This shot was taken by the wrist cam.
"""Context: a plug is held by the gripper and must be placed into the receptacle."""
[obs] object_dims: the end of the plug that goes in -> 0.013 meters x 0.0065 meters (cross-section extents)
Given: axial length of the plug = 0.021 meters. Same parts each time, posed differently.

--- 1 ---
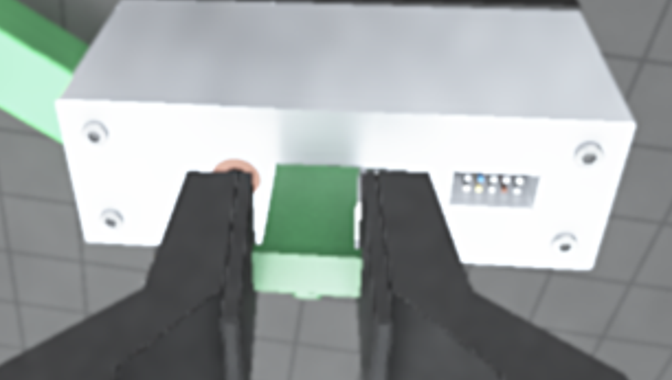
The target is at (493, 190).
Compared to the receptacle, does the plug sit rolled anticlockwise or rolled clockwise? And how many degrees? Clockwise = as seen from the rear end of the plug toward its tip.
0 deg
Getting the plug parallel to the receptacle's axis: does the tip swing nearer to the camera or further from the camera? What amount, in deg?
0 deg
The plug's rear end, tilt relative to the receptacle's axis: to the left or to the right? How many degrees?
0 deg
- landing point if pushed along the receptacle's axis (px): (317, 175)

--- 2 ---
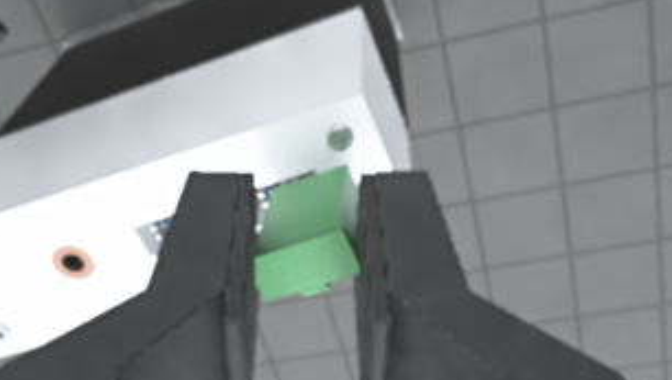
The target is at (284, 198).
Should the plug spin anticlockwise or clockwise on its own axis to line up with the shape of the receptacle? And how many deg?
clockwise, 3 deg
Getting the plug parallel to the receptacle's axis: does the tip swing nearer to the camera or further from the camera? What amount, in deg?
nearer, 5 deg
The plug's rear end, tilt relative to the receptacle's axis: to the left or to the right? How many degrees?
left, 4 deg
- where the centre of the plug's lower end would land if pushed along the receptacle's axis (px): (318, 185)

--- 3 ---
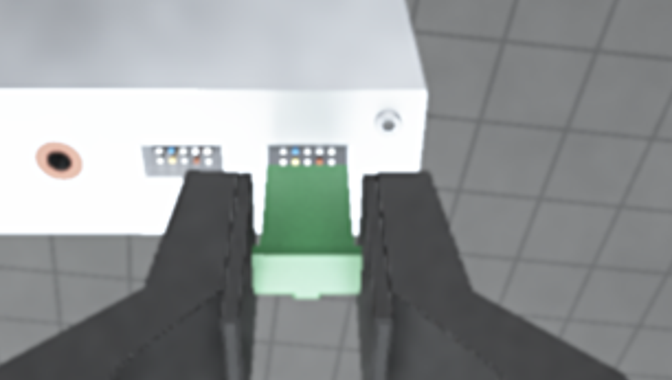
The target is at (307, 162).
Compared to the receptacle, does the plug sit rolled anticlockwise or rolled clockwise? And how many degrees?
0 deg
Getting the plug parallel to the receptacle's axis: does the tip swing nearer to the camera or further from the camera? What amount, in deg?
0 deg
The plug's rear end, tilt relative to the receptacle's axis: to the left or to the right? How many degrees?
0 deg
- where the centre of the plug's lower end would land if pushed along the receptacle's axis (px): (307, 162)

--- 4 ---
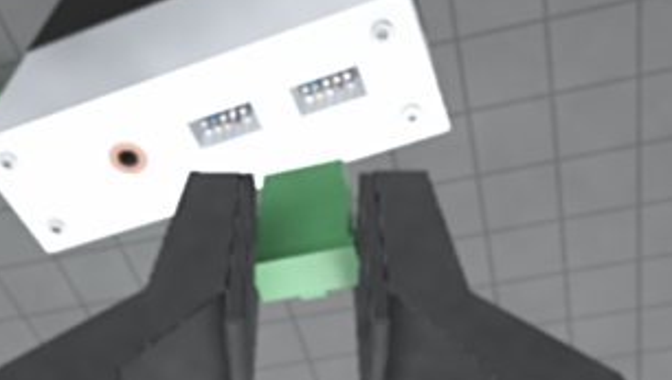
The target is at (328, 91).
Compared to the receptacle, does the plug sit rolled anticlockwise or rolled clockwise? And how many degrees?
clockwise, 6 deg
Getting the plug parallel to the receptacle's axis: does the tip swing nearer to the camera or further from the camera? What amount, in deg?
0 deg
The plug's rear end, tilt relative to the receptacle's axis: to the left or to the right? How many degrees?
0 deg
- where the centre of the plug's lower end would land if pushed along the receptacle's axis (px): (307, 105)

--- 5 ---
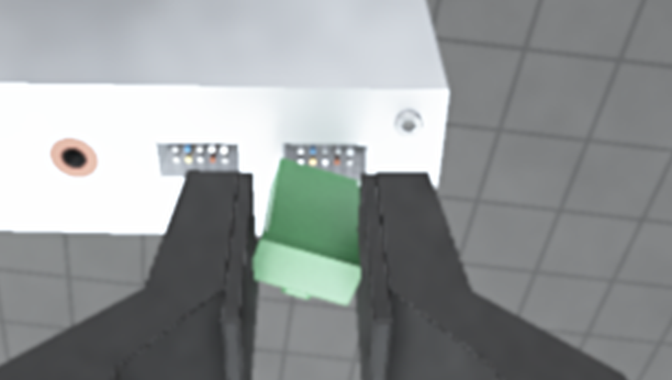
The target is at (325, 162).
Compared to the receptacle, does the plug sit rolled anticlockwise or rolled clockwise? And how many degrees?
clockwise, 17 deg
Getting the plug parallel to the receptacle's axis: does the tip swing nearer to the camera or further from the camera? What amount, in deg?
nearer, 1 deg
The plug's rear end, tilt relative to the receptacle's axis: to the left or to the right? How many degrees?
left, 2 deg
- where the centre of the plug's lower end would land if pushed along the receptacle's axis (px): (313, 171)

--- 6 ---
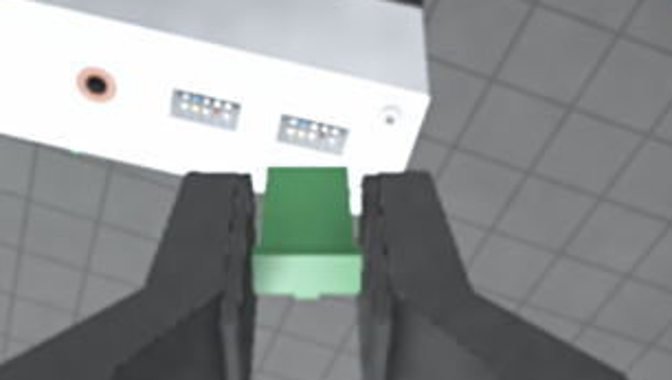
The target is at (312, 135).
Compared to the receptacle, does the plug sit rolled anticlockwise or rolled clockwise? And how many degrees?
anticlockwise, 12 deg
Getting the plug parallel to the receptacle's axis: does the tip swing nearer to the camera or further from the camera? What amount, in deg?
further, 1 deg
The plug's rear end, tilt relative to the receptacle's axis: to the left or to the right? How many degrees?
right, 5 deg
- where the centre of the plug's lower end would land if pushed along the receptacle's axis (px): (317, 109)

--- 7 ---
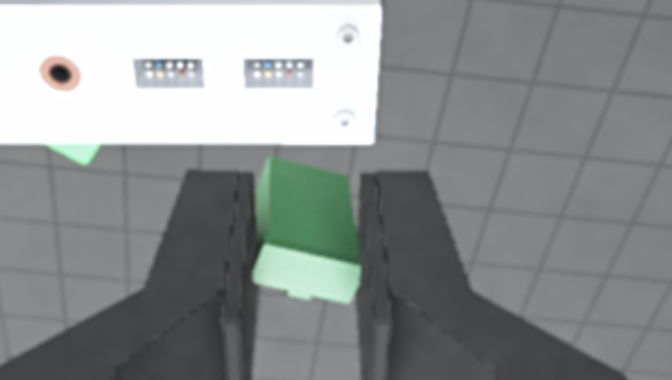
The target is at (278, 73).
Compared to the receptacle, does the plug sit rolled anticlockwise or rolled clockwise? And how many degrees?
clockwise, 19 deg
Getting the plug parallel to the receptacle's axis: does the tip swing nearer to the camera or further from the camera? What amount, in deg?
0 deg
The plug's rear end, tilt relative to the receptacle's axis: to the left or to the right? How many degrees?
right, 3 deg
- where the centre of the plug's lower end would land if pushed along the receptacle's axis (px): (303, 89)

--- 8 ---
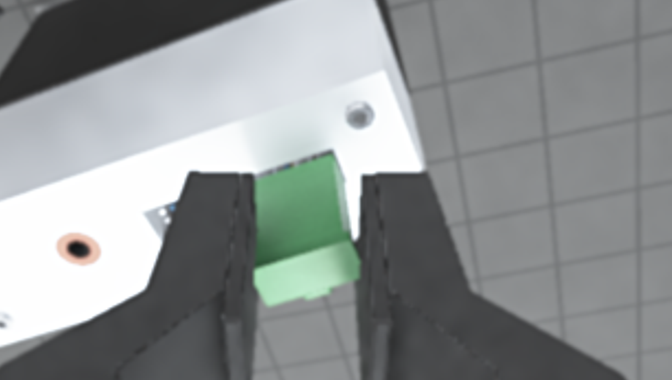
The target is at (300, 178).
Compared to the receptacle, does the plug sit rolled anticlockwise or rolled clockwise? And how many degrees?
0 deg
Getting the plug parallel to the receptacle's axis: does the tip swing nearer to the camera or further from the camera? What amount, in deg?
nearer, 1 deg
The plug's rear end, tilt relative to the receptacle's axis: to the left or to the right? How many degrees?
right, 2 deg
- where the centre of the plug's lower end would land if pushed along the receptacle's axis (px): (300, 177)
